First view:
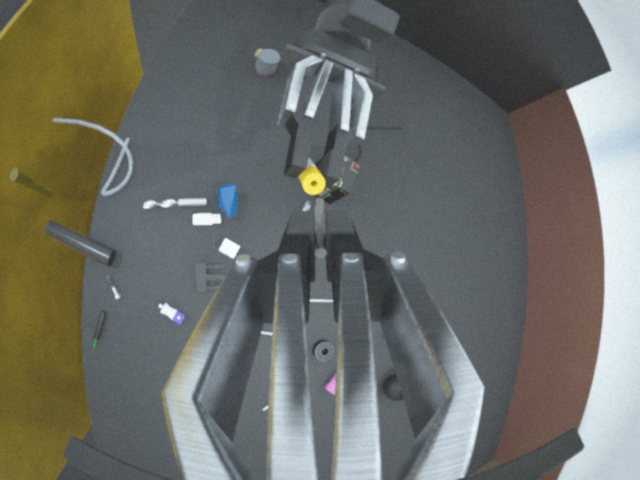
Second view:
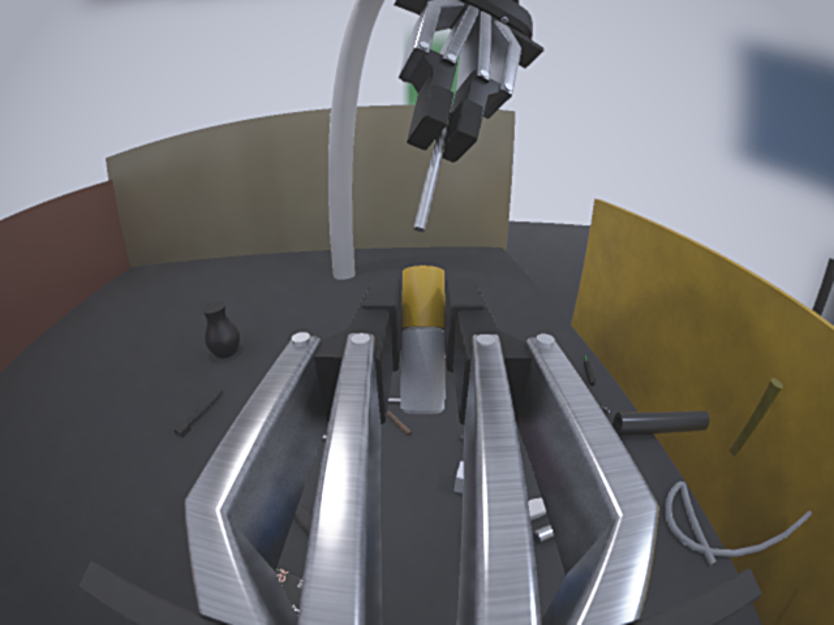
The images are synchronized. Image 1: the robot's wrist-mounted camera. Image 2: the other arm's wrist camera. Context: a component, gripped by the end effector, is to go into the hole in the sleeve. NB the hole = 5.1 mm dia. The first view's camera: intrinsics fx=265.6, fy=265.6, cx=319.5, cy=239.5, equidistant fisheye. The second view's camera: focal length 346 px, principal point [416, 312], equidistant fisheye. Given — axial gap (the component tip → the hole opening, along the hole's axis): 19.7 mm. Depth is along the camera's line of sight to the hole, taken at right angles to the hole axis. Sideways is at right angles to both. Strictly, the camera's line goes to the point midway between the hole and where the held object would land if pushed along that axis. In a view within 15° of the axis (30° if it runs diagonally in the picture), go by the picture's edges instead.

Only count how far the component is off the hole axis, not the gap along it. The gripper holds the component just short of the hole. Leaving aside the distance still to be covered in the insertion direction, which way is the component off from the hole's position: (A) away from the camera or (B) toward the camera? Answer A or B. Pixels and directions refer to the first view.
A

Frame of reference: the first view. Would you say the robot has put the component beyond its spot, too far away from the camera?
Yes

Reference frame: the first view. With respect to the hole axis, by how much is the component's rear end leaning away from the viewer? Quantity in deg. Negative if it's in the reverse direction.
-8.5

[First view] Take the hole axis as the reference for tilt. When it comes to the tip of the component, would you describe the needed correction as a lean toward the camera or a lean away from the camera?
Toward

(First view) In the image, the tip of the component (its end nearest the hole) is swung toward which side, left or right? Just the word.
right

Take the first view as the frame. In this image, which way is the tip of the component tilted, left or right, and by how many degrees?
Right, 8.2 degrees
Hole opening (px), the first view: [314, 184]
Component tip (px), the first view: [319, 201]
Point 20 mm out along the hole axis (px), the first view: [319, 194]
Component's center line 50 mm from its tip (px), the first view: [320, 236]
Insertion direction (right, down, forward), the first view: [-0.20, -0.52, 0.83]
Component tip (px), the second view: [419, 229]
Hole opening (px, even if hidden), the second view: [423, 272]
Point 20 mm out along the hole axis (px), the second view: [423, 224]
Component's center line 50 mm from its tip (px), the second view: [441, 137]
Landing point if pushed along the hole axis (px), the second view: [418, 275]
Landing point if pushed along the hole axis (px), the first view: [314, 190]
